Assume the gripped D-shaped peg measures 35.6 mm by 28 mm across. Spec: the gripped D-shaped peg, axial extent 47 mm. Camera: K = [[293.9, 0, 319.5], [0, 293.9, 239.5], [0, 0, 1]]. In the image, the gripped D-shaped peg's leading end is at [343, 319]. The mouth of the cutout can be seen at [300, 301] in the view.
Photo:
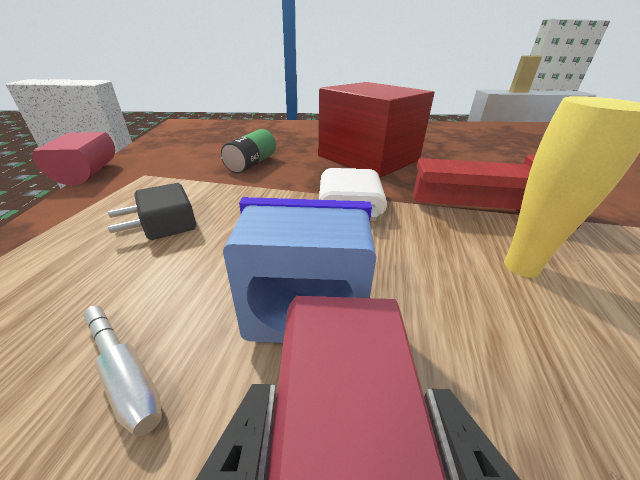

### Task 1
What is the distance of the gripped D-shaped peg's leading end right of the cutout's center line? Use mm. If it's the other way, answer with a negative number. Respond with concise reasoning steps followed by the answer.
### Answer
Leading end at [343, 319], cutout at [300, 301]
Gap along the axis ≈ 7.0 mm
Pushed straight in, it lands at [342, 303]
Its miss has a component of 42.0 px right
Scale that way ≈ 2.98 px/mm
Offset = 42.0 / 2.98 = 14.1 mm
Answer: +14.1

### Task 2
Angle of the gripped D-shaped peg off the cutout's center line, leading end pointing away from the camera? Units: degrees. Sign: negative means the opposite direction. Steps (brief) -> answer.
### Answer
If it were straight, the gripped D-shaped peg would be seen about 50° from end-on
It's seen about 52° from end-on
Its back end leans 52 - 50 = 2° away from the camera, so its leading end points toward the camera
Answer: -2

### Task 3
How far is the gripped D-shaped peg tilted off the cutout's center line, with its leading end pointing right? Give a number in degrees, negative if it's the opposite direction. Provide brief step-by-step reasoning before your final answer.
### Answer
Leading end at [343, 319]
30 mm back along its center line: [350, 424]
If it were straight, that would be at [346, 422]
The difference has a component of 4.0 px right
At about 4.31 px/mm, that's 4.0 / 4.31 = 0.9 mm
Its back end leans asin(0.9 / 30) = 2° that way, so its leading end points left
Answer: -2

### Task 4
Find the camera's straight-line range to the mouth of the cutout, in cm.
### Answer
10.1 cm

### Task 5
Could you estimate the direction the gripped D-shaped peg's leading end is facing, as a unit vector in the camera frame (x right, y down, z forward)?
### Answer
[0.00, -0.59, 0.80]

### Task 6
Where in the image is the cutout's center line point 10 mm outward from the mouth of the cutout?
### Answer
[297, 325]

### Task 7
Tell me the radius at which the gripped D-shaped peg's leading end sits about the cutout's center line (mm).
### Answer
14.1 mm
